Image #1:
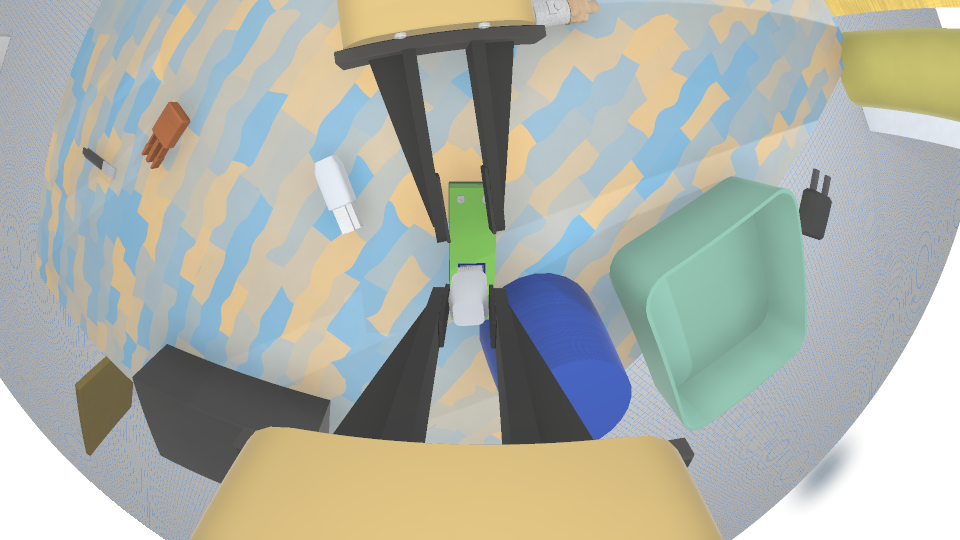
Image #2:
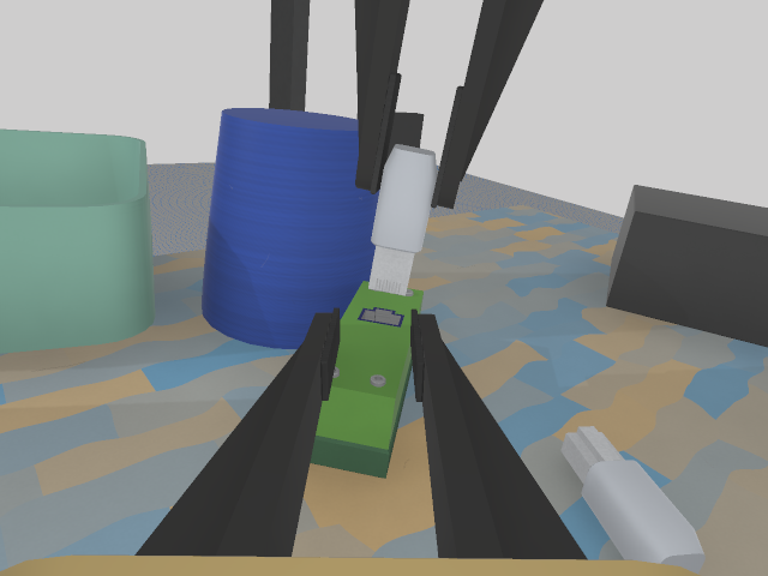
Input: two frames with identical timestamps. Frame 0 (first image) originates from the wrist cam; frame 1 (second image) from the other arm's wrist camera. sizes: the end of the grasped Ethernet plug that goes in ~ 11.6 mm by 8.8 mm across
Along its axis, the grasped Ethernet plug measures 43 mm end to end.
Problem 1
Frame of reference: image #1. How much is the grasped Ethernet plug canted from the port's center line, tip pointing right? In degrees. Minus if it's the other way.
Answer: 4.0

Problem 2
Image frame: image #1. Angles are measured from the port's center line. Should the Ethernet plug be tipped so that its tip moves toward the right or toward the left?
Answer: Its tip should move toward the left.

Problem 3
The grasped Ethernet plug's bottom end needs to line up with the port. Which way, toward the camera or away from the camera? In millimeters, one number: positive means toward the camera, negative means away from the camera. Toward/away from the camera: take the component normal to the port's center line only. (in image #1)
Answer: -4
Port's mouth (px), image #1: [471, 271]
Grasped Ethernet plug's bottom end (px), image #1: [470, 272]
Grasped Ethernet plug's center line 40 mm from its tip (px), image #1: [468, 310]
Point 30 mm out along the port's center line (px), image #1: [475, 295]
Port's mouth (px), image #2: [381, 317]
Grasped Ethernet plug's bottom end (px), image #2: [387, 288]
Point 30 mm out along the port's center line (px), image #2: [391, 229]
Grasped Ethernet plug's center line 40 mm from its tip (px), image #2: [413, 159]
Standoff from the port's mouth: 12 mm
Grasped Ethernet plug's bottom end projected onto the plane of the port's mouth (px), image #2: [383, 323]
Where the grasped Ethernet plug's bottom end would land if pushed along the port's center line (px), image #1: [469, 264]

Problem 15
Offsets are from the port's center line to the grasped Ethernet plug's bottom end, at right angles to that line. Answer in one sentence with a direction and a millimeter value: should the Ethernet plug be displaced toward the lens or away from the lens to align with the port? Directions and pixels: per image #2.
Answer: It should be displaced 4 mm away from the lens.

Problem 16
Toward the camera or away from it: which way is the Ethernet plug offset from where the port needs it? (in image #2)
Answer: Toward

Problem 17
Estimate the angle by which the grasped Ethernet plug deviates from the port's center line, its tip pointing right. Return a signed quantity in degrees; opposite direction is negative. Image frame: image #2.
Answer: -4.0

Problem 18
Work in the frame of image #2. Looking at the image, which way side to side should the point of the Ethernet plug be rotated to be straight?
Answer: Right

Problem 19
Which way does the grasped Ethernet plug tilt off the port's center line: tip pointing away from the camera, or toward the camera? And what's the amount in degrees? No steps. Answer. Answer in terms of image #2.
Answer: Away, 0.5°
